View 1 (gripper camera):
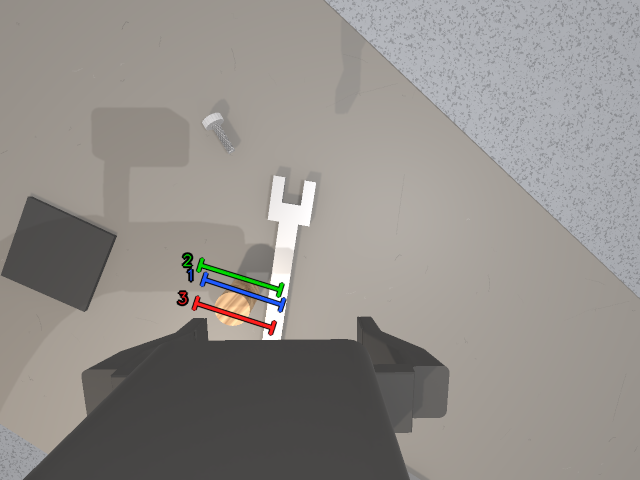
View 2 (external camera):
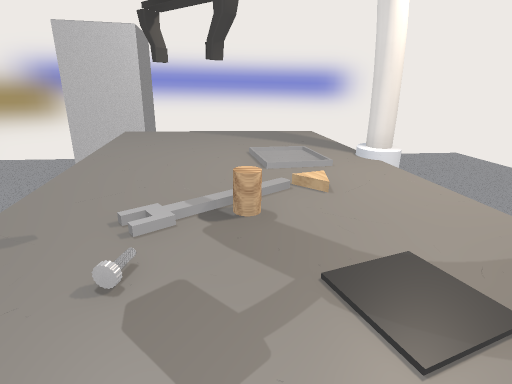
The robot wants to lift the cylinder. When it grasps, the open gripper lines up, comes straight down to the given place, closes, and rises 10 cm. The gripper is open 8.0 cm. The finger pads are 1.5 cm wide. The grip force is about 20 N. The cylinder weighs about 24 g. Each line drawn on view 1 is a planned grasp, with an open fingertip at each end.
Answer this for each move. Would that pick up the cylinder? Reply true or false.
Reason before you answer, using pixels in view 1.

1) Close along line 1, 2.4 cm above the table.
Open fingertips: (204, 279) and (281, 304)
Way in: clear.
The fingers overlap it by 2.5 cm from their tips.
Width at the pads: 3.1 cm
Once gripped, the pads press on it about 5° from head-on.
Weight: about 24 g
Center of mass: (238, 299), 1.0 cm horizontally from the middle of where it's gripped
The pads can hold that.
Answer: true
